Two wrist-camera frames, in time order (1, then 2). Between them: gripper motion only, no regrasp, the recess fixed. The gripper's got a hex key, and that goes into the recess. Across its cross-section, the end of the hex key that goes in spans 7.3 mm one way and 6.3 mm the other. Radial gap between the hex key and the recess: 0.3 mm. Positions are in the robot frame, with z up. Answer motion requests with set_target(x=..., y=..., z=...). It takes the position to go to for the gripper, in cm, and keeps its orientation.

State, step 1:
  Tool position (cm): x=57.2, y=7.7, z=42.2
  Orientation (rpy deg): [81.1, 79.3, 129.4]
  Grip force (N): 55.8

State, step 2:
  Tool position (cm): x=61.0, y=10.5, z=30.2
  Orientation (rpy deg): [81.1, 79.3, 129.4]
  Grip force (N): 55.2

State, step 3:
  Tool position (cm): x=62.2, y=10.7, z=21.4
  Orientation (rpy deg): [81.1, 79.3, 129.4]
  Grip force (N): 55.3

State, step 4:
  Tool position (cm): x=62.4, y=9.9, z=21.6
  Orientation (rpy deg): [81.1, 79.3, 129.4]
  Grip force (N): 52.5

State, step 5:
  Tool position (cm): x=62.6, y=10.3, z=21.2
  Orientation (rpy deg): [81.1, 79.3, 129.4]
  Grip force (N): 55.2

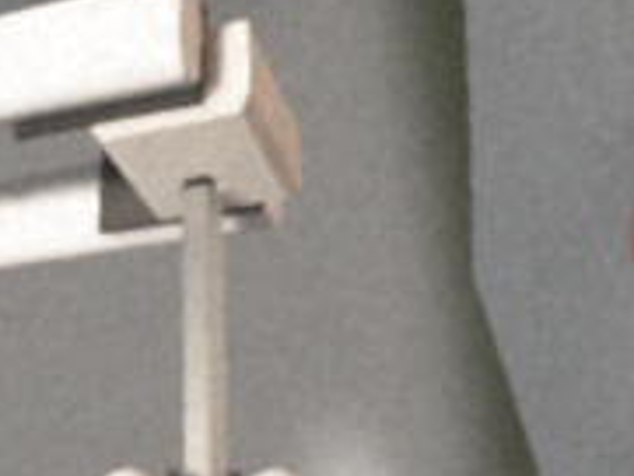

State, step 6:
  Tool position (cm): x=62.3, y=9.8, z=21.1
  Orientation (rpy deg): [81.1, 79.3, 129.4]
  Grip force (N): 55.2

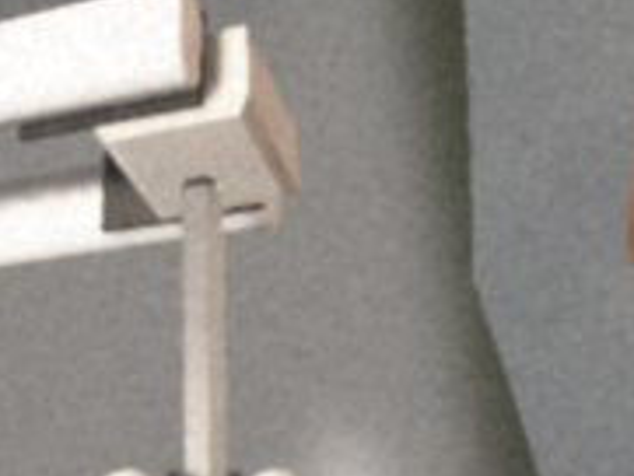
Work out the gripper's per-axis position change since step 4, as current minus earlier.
x=-0.1, y=-0.1, z=-0.5

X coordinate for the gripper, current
62.3 cm
